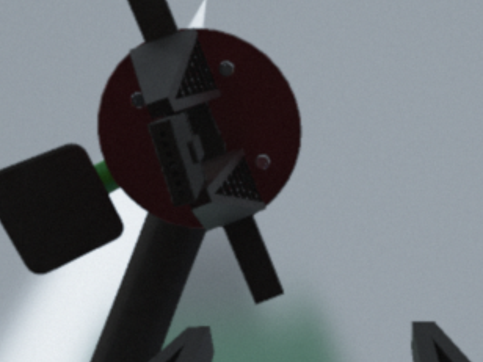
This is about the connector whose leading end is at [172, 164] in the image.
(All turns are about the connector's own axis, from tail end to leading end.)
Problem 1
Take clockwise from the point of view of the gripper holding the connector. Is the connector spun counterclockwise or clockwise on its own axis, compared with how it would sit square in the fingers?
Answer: counterclockwise
